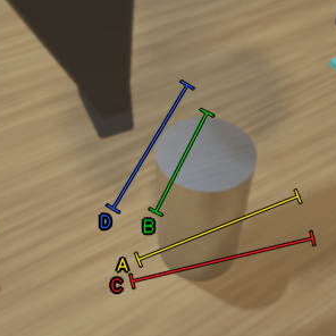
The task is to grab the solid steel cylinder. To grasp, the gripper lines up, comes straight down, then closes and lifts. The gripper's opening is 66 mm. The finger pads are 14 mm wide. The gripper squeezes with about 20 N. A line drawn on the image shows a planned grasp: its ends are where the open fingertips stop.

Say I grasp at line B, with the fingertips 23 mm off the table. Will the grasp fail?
Yes.
